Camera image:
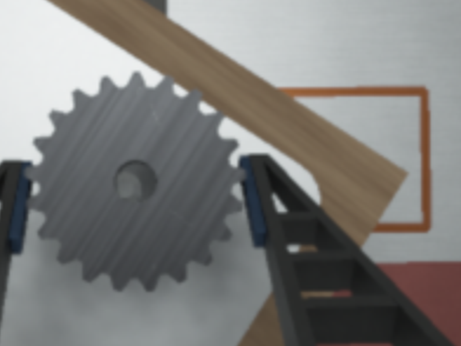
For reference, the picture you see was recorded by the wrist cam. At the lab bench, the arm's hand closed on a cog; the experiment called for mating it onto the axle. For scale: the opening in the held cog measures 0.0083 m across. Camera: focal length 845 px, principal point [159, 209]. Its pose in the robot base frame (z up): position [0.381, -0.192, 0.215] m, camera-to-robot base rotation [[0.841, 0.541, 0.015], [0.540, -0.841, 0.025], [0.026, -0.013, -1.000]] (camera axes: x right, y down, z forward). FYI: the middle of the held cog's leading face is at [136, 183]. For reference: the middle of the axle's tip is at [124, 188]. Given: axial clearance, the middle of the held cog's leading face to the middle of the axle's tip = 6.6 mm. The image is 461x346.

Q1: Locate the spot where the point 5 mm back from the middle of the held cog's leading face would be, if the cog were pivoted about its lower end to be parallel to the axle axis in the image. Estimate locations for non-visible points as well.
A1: [136, 182]

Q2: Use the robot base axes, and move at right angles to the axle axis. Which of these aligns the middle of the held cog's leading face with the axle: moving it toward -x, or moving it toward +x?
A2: -x

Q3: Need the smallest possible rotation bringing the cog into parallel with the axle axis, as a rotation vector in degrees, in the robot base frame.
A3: [0, 1, 0]

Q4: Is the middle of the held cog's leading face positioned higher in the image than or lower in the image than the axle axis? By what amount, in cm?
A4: higher, 0.07 cm

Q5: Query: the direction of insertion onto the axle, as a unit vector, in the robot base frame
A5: [0.00, 0.00, -1.00]

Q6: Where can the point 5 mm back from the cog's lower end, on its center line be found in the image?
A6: [136, 182]

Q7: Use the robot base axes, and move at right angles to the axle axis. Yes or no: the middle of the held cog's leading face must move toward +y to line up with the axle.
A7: no

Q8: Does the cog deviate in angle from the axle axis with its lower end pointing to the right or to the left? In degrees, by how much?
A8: right, 1°

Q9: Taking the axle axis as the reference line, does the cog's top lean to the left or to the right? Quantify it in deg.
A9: left, 1°

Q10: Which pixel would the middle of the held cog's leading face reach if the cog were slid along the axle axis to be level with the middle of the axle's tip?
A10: [136, 185]
